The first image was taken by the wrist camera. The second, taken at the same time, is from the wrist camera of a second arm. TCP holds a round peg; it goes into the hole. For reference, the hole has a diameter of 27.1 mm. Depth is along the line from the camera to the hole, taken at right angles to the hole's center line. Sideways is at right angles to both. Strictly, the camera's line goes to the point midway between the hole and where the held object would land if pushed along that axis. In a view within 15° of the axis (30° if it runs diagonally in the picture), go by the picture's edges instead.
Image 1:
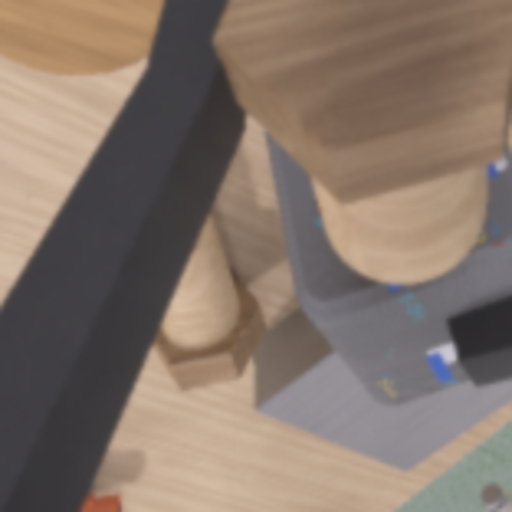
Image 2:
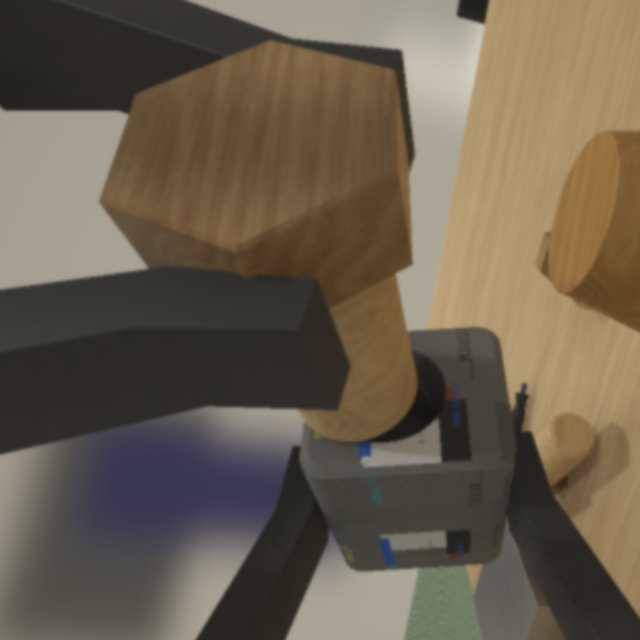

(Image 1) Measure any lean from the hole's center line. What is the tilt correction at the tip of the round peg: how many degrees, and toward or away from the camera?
4° toward the camera

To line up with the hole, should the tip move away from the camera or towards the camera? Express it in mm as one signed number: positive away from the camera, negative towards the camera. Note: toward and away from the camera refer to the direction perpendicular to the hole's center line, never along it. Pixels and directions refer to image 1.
6.0

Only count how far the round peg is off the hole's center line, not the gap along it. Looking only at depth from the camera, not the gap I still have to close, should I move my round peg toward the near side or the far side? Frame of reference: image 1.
Toward the far side.

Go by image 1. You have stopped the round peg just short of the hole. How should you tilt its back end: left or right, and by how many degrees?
Left, 7°
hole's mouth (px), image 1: [394, 177]
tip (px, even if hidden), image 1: [404, 204]
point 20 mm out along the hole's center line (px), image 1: [370, 124]
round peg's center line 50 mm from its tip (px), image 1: [386, 52]
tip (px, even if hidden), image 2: [357, 390]
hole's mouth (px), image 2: [385, 391]
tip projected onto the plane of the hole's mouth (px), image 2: [359, 395]
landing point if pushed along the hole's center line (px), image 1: [406, 209]
